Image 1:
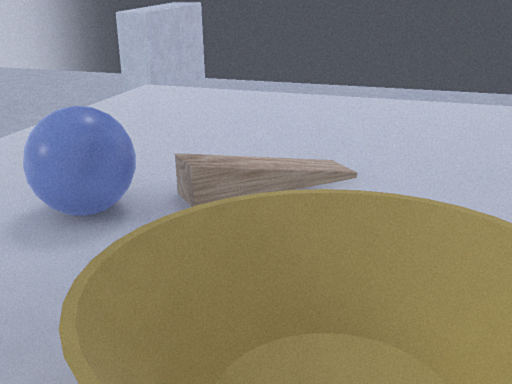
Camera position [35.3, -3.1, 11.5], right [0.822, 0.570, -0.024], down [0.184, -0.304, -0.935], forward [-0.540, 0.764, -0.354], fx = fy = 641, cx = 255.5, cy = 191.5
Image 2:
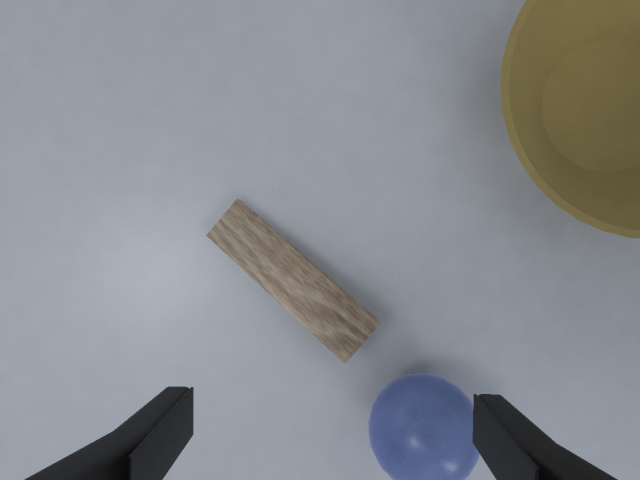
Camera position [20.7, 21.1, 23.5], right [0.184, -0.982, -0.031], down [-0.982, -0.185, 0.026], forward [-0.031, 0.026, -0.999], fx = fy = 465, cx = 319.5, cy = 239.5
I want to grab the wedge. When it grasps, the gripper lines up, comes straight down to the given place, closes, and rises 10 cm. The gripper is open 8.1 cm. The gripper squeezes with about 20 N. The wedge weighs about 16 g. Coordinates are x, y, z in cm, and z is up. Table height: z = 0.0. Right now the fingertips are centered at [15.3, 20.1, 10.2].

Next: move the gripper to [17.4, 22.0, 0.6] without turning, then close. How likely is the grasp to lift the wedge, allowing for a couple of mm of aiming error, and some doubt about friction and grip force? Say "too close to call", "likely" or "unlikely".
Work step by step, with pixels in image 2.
Open fingertips: [222, 288] and [385, 291]
Their height above the table: 0.6 cm
Way in: clear.
The fingers overlap it by 1.3 cm from their tips.
Width at the pads: 4.5 cm
Once gripped, the pads press on it head-on.
Weight: about 16 g
Center of mass: [307, 292], 0.1 cm horizontally from the middle of where it's gripped
The pads can hold that.
Answer: likely

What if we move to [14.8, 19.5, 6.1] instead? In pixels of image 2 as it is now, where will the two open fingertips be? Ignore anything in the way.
[238, 387] and [453, 392]

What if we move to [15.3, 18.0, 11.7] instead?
[257, 450] and [575, 459]

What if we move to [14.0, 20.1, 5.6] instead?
[223, 397] and [431, 402]

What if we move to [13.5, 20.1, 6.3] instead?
[216, 418] and [432, 423]

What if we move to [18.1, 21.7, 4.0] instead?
[214, 283] and [406, 287]

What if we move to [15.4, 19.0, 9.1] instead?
[239, 401] and [498, 408]

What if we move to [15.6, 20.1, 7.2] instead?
[220, 370] and [449, 376]

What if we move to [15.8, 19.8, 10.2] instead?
[206, 396] and [486, 403]
